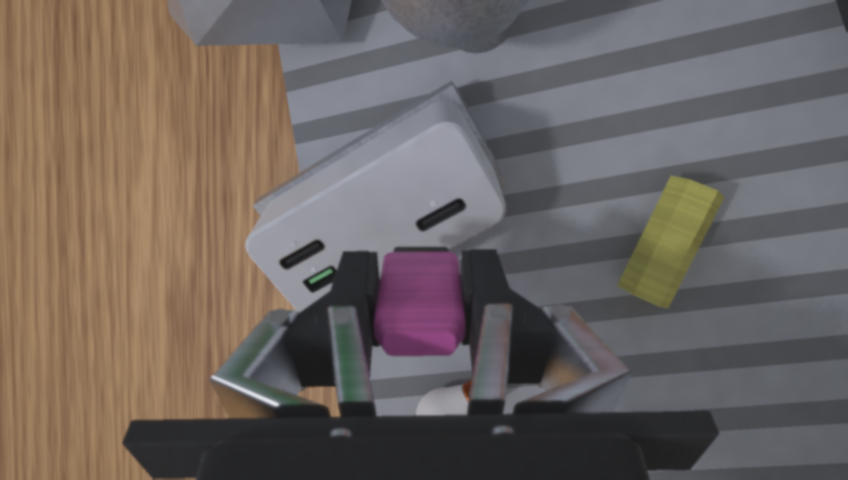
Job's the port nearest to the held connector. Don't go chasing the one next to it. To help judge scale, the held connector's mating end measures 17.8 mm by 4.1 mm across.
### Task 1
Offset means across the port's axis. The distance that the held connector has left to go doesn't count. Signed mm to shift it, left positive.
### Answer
-6.8 mm
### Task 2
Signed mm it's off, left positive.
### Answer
6.8 mm
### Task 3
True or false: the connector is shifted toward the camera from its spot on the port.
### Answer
False
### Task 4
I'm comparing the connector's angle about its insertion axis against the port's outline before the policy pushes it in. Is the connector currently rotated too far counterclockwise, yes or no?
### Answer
No.
